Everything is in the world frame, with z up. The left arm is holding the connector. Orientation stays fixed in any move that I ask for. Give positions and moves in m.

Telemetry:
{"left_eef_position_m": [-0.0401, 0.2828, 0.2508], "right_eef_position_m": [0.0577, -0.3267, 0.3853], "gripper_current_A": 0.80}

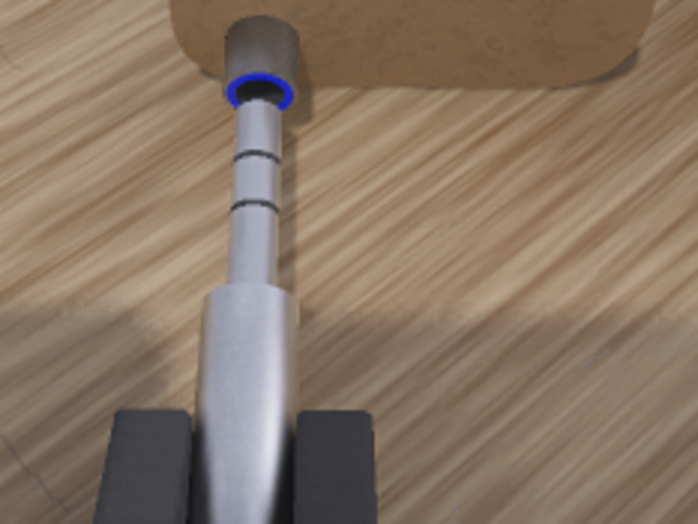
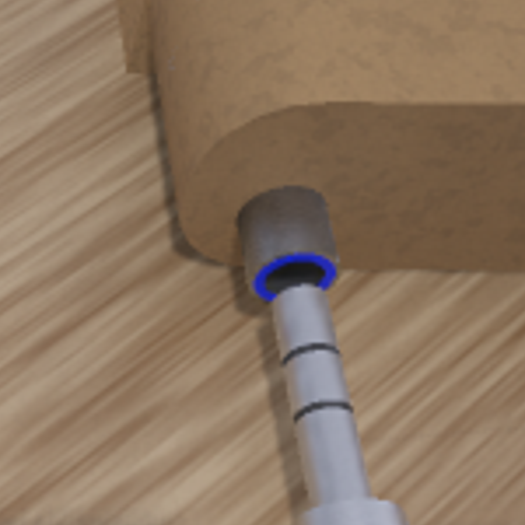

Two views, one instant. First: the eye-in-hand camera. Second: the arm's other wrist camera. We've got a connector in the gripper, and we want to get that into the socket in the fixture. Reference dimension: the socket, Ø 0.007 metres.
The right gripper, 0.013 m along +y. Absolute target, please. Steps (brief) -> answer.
Now at [0.0577, -0.3267, 0.3853]
Move by [0.0000, 0.0130, 0.0000]
x: 0.0577 + 0.0000 = 0.0577
y: -0.3267 + 0.0130 = -0.3137
z: 0.3853 + 0.0000 = 0.3853
Answer: [0.0577, -0.3137, 0.3853]
